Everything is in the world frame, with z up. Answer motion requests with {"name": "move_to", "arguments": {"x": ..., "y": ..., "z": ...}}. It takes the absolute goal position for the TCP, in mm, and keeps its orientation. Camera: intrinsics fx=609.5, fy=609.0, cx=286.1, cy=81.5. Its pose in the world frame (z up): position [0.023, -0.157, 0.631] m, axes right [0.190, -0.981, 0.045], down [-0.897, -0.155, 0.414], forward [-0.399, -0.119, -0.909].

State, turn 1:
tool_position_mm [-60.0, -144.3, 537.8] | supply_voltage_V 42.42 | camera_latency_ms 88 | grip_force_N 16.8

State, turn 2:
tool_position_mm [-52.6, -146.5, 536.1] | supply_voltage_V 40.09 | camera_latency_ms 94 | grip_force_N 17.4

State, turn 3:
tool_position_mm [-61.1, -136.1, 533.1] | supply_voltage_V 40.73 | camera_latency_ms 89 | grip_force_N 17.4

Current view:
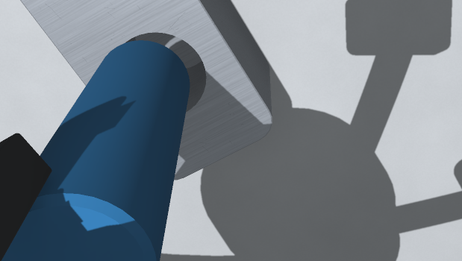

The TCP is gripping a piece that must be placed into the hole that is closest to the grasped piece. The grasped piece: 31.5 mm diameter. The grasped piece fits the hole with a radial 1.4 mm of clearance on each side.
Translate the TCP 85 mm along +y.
{"name": "move_to", "arguments": {"x": -61.1, "y": -51.1, "z": 533.1}}
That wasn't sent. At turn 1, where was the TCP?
[-60.0, -144.3, 537.8]
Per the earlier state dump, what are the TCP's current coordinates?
[-61.1, -136.1, 533.1]
